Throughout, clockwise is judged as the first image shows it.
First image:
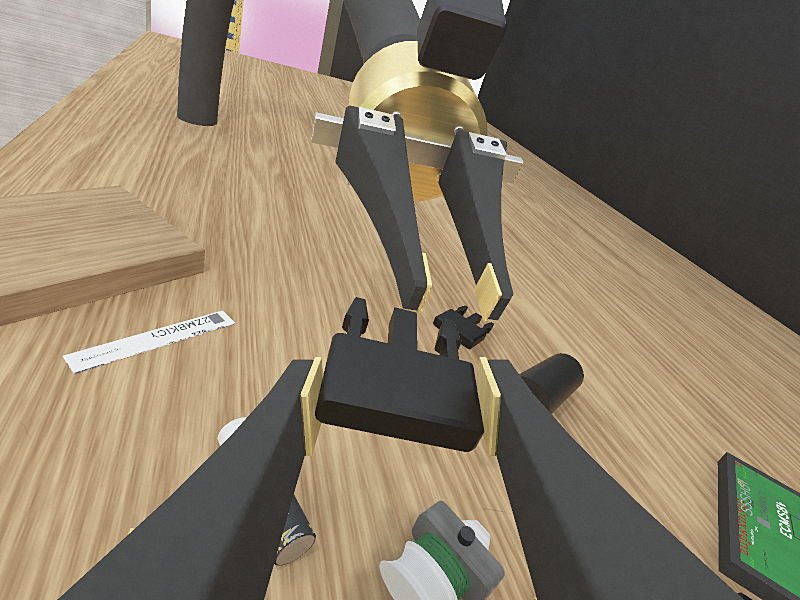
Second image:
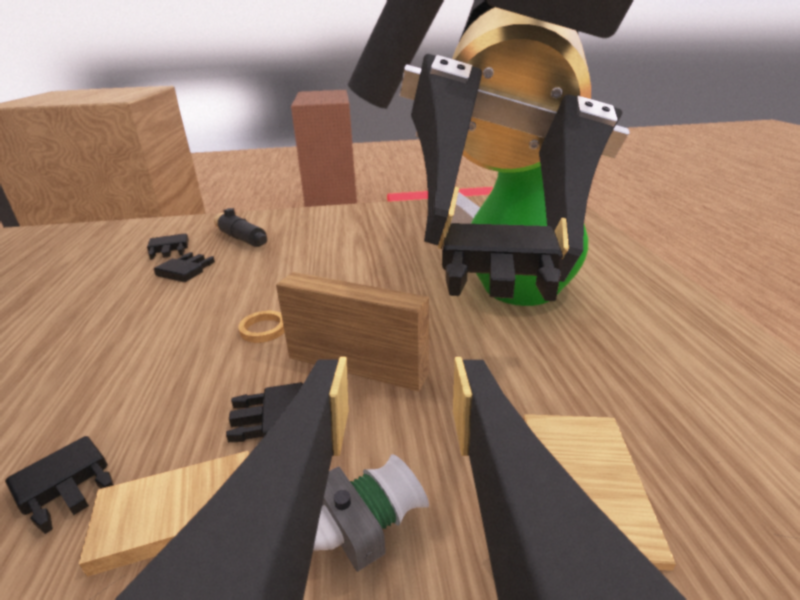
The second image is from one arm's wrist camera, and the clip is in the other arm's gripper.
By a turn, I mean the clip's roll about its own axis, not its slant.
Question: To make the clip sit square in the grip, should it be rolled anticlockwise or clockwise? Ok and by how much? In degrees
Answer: Anticlockwise, 16°

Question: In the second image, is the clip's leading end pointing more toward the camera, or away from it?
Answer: Toward
